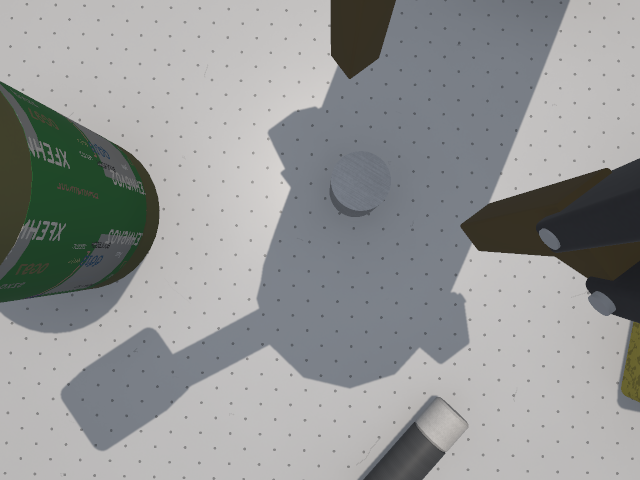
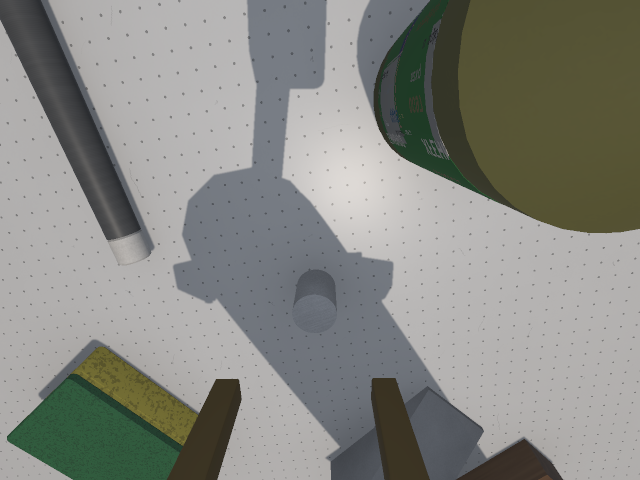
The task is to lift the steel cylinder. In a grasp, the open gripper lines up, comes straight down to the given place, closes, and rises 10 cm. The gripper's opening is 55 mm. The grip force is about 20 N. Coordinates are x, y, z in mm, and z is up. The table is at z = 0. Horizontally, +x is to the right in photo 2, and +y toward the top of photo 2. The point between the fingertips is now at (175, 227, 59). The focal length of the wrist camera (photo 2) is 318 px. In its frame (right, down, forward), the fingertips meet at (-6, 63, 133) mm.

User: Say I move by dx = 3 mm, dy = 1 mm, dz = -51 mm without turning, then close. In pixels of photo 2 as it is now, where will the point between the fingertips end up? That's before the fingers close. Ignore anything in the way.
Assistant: (315, 317)

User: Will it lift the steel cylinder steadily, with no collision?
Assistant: No
